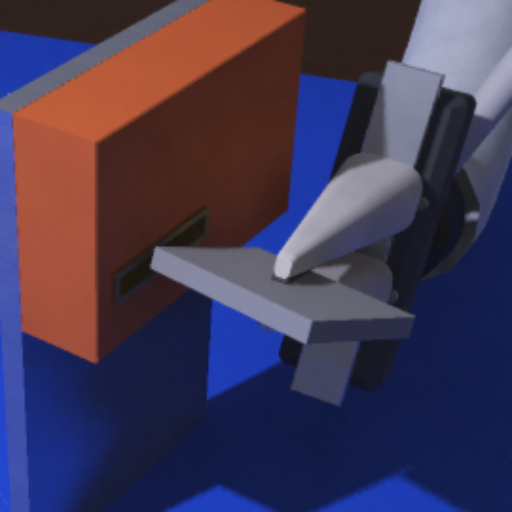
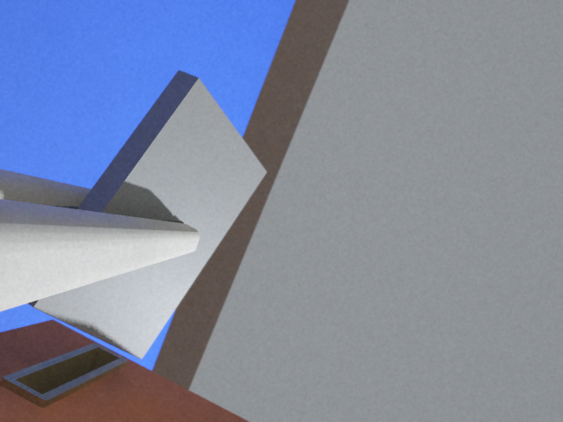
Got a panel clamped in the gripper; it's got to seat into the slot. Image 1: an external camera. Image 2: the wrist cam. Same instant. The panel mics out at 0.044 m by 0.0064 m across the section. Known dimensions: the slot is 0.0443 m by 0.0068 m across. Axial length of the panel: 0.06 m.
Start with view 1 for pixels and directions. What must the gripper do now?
Tilt the panel's rear end 3° up in the image and 15° away from the camera, pivoting on its leading end. Twist it 22° counterclockwise, as seen from its rear end. Move the panel 4 mm down in the image and 4 mm toward the camera. Then guide it straight in.
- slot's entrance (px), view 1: (164,255)
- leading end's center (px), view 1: (206,257)
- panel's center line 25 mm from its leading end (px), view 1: (266,285)
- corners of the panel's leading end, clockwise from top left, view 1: (154,246), (258,247), (253,267), (149,267)
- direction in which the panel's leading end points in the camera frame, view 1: [-0.61, -0.37, 0.70]
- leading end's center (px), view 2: (84,330)
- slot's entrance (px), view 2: (74,367)
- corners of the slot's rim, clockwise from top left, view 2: (14,379), (98,347), (119,358), (42,394)
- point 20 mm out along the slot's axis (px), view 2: (108,293)
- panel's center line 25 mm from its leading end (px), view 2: (146,241)
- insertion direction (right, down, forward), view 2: [-0.42, 0.91, 0.01]
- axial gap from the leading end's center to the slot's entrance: 11 mm
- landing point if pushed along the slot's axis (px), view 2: (65,372)
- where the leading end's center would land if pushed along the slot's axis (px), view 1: (175,245)
